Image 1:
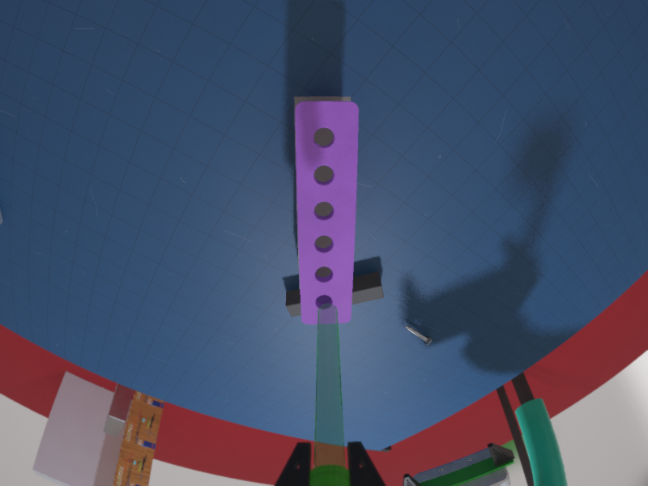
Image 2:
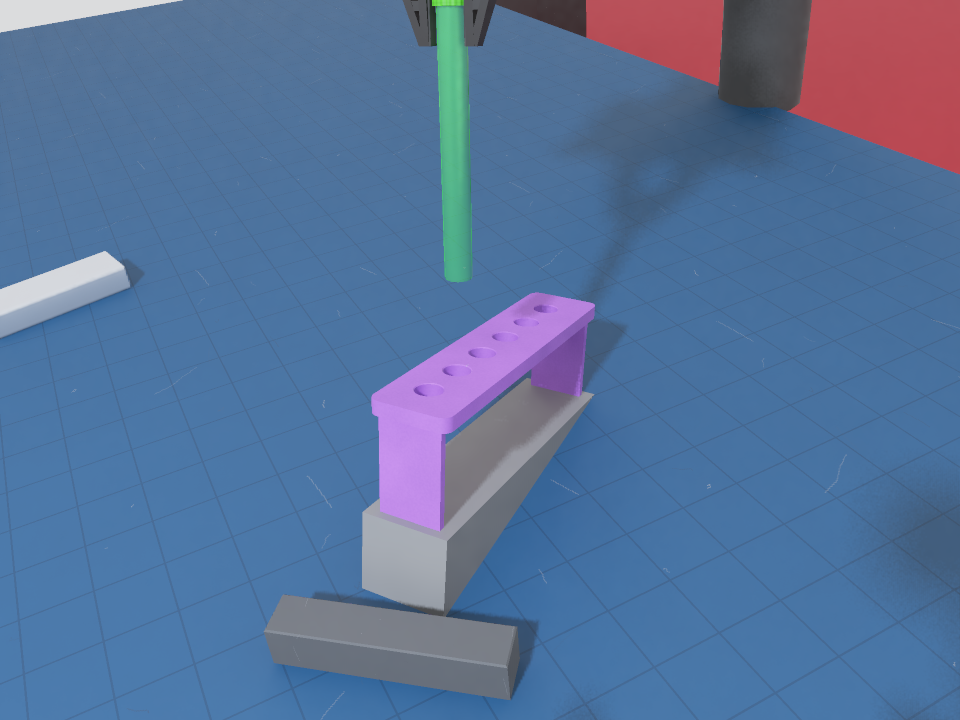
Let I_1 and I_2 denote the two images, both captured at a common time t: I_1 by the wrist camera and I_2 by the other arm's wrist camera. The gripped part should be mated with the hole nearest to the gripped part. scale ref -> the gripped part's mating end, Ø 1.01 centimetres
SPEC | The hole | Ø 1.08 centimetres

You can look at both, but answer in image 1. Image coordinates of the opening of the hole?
(323, 274)
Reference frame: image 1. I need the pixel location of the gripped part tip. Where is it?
(327, 310)
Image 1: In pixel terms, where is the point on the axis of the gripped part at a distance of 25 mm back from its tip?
(328, 342)
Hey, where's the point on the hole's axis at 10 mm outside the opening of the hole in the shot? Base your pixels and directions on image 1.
(324, 283)
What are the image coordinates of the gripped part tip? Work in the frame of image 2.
(458, 278)
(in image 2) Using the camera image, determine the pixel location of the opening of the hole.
(457, 370)
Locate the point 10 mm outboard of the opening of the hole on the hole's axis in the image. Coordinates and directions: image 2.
(457, 345)
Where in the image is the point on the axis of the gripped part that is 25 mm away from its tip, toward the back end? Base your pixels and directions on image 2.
(456, 210)
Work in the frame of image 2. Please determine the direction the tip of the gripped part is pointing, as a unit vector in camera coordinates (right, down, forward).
[0.02, 0.93, 0.37]
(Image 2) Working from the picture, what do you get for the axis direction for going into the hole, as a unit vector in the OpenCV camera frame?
[-0.03, 0.92, 0.39]
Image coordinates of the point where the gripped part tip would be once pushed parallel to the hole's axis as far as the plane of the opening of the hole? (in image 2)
(456, 370)
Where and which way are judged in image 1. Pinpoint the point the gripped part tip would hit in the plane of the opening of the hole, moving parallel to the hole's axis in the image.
(323, 275)
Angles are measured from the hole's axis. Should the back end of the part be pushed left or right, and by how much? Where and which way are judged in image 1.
Right, 3°
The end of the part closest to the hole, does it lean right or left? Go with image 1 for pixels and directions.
It leans right.
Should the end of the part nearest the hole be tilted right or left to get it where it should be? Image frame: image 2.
left
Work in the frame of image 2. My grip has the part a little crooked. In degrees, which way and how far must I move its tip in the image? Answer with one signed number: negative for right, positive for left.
3°
